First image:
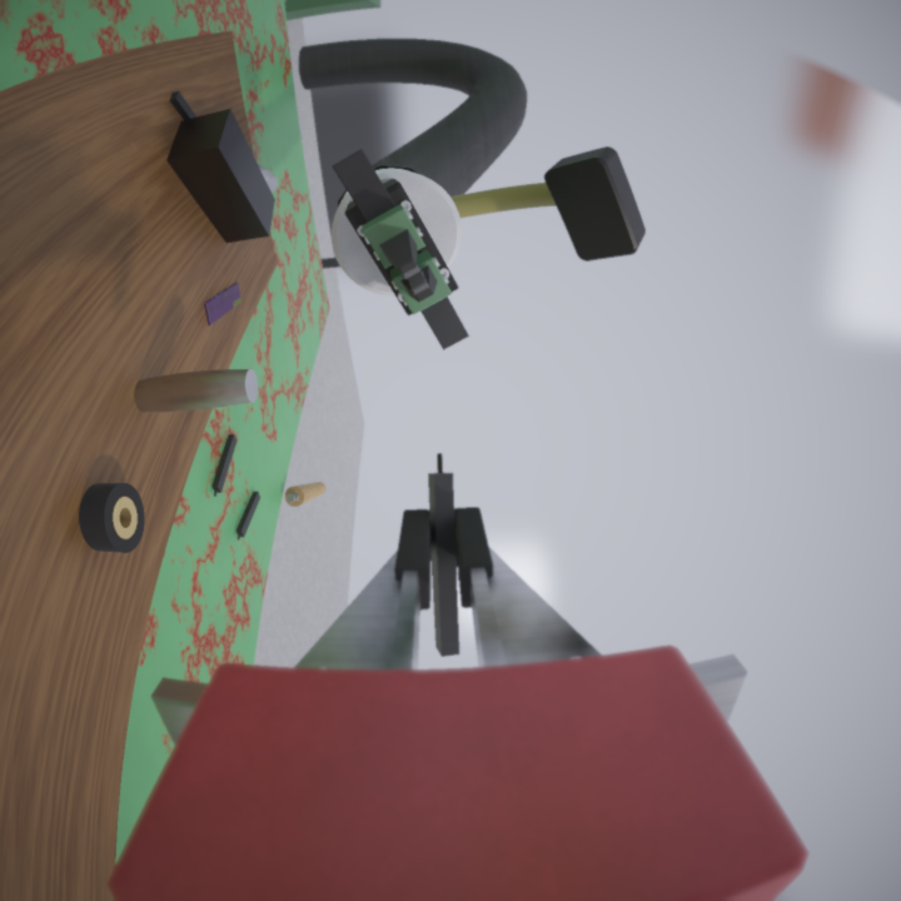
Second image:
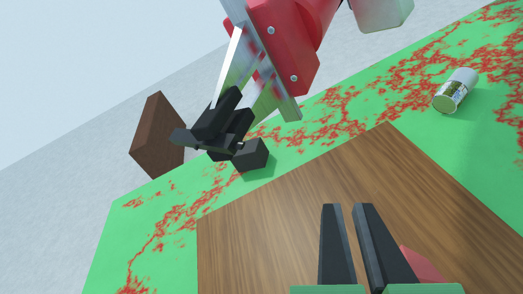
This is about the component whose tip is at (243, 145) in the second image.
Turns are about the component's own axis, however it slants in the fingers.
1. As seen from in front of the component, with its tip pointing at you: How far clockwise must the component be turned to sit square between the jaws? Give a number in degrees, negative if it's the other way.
13
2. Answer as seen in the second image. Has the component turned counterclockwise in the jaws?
Yes
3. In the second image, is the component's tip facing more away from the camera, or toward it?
Toward
